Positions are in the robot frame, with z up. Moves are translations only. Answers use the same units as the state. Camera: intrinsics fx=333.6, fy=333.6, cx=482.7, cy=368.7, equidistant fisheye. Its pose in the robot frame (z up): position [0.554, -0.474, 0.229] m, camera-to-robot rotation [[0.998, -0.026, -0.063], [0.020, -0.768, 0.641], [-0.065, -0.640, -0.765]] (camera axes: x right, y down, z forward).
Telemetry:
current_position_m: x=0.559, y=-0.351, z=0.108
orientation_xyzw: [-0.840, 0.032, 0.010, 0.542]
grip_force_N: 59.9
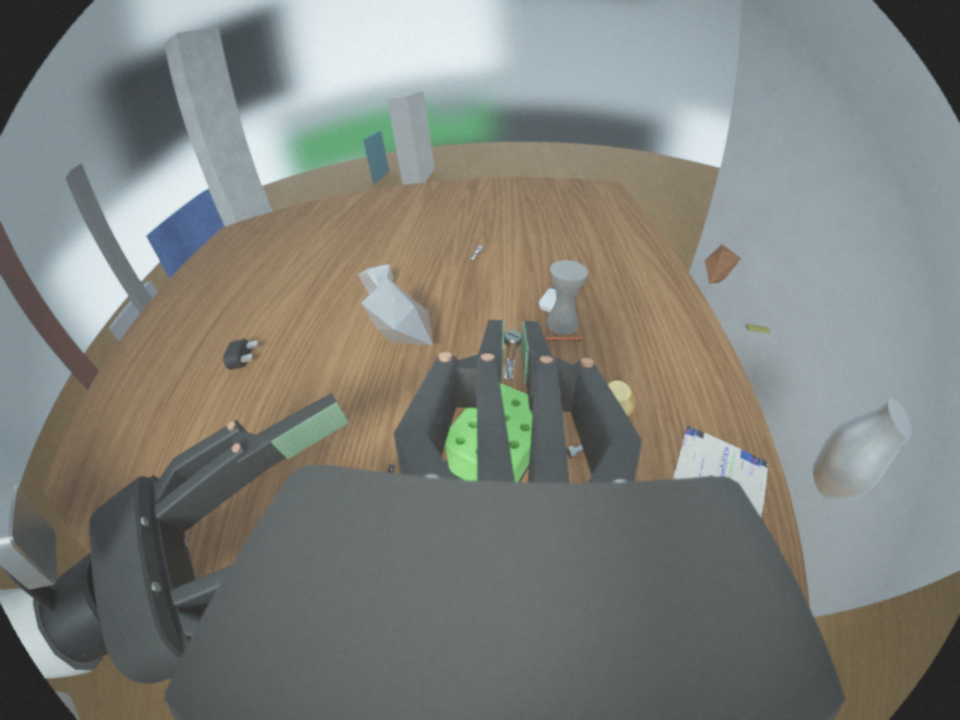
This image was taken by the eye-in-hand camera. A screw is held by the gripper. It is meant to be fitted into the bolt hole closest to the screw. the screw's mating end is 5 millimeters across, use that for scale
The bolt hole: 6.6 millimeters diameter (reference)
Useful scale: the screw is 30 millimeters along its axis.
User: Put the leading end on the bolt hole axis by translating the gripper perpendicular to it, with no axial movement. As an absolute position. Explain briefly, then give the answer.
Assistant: Now at x=0.559, y=-0.351, z=0.108
Move by x=0.000, y=0.005, z=0.000
x: 0.559 + 0.000 = 0.559
y: -0.351 + 0.005 = -0.346
z: 0.108 + 0.000 = 0.108
Final answer: x=0.559, y=-0.346, z=0.108
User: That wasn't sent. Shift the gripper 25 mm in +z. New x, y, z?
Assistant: x=0.559, y=-0.351, z=0.133
